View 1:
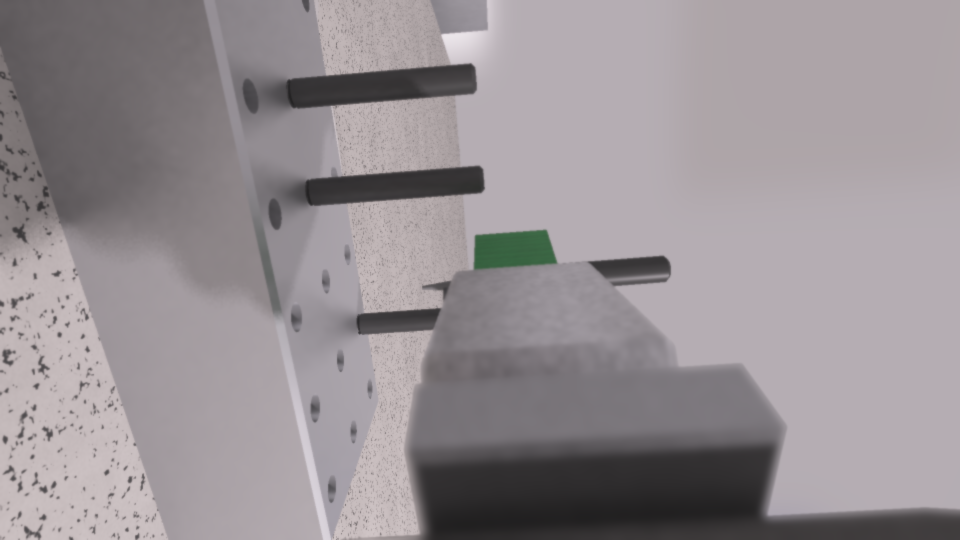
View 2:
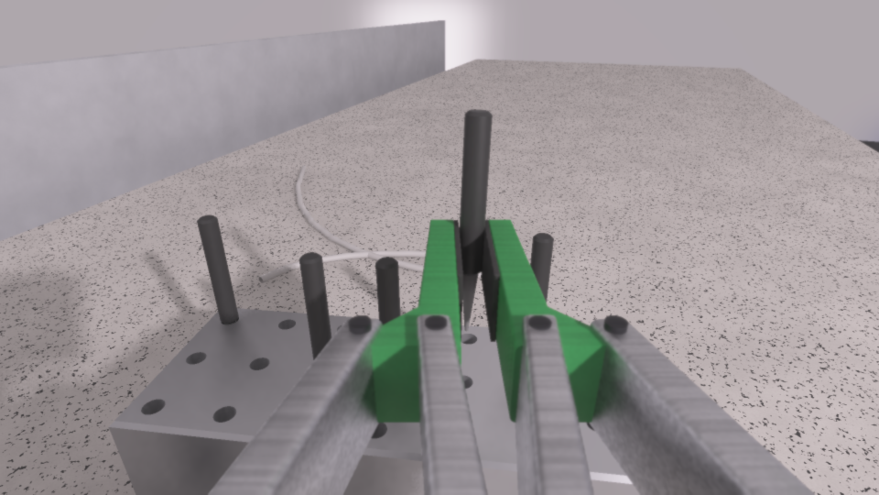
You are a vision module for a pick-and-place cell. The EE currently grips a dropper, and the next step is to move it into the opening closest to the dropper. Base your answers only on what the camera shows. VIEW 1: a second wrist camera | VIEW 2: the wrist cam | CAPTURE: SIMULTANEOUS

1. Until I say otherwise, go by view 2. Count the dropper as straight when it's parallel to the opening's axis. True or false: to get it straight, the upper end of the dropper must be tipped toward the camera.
True
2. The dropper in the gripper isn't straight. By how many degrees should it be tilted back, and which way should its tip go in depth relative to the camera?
4°, tip away from the camera
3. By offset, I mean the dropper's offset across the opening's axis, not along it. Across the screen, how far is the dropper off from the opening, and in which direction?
1 mm to the right
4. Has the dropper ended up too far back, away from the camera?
No
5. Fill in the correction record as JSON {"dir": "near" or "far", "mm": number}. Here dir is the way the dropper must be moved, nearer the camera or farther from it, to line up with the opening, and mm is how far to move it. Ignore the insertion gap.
{"dir": "far", "mm": 8}
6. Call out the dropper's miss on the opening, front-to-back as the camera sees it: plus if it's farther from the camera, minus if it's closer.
-8 mm
